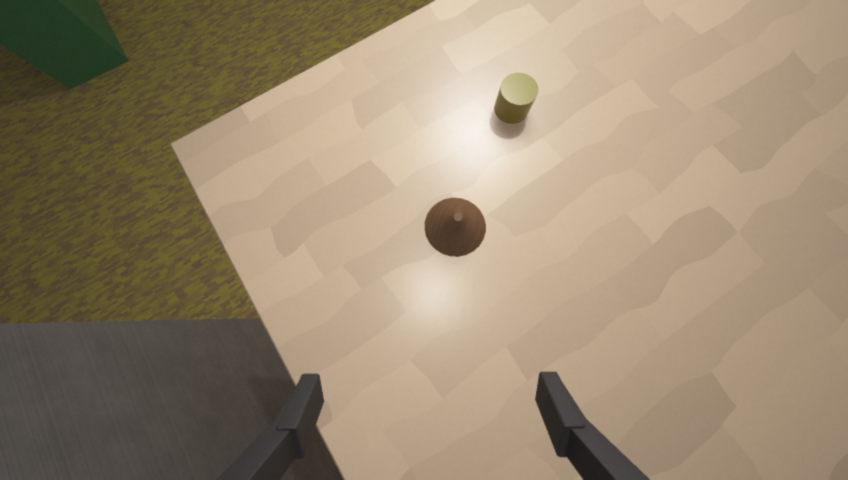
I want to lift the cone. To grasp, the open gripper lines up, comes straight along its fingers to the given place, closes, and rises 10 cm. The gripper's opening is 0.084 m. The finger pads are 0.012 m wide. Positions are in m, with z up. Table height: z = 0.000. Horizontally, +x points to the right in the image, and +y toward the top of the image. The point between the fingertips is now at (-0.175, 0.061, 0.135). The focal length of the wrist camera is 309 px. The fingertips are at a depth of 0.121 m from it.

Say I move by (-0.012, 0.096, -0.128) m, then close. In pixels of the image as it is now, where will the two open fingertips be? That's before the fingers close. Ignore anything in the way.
(365, 234) and (462, 233)

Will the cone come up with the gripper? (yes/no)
no

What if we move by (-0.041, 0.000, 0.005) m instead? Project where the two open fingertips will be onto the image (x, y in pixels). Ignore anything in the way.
(210, 390) and (431, 388)

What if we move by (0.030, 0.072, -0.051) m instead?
(409, 240) and (548, 238)

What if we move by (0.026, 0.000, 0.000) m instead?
(387, 387) and (602, 385)

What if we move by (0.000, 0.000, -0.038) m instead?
(347, 370) and (511, 369)

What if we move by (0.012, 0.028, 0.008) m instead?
(350, 314) and (567, 311)

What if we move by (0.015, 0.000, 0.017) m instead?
(349, 398) and (598, 395)
